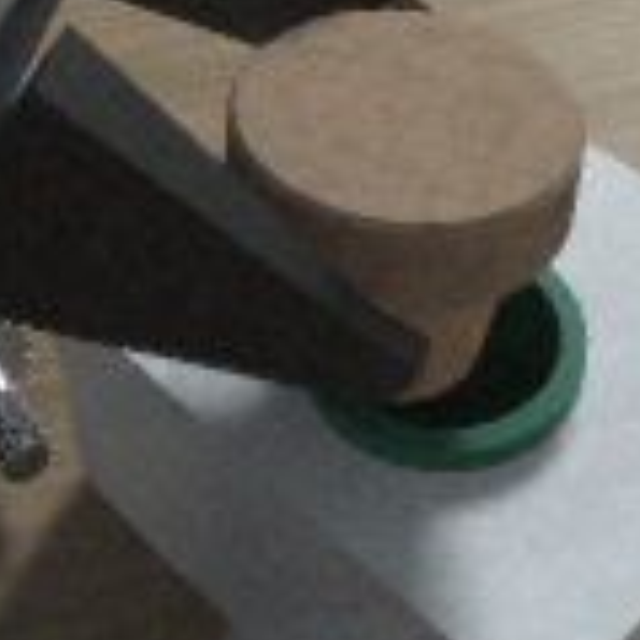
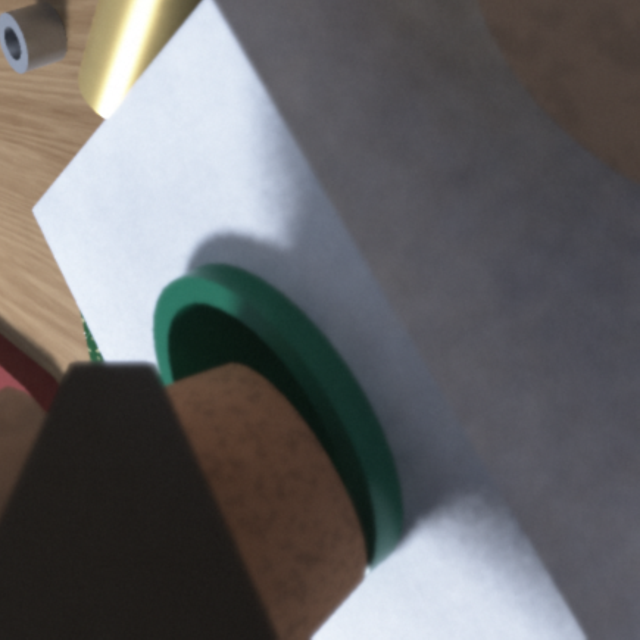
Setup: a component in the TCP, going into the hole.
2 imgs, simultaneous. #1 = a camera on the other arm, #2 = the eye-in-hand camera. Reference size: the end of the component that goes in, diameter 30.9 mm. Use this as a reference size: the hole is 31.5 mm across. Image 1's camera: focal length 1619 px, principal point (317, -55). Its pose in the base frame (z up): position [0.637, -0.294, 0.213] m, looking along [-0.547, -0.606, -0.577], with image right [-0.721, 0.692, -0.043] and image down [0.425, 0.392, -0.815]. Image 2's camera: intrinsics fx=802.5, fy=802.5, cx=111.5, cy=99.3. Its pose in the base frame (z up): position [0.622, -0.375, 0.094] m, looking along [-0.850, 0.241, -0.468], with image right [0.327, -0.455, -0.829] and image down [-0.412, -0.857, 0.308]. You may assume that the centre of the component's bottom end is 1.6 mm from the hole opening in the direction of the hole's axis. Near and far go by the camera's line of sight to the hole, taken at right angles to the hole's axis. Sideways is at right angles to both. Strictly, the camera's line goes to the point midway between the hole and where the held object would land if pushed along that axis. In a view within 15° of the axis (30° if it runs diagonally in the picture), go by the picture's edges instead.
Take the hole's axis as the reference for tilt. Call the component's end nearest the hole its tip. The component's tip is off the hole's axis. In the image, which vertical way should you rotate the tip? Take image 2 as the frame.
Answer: Up
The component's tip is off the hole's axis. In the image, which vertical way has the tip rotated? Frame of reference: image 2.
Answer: Down
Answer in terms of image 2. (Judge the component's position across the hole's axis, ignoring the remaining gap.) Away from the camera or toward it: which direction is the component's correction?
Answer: Away from the camera.
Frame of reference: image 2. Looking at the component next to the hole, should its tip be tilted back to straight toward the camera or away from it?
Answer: Its tip should be tilted back away from the camera.
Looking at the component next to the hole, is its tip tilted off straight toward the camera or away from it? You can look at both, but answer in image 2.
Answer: Its tip is tilted off toward the camera.
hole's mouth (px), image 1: (441, 331)
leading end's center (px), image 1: (384, 328)
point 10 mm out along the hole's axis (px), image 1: (442, 278)
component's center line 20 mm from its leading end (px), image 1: (396, 210)
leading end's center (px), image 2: (283, 471)
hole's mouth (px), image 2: (247, 426)
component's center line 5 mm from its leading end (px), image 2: (246, 494)
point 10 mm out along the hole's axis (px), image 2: (181, 470)
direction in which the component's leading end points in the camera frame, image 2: [0.87, -0.33, 0.37]
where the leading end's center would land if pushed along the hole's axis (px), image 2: (293, 464)
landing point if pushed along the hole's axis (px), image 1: (384, 336)
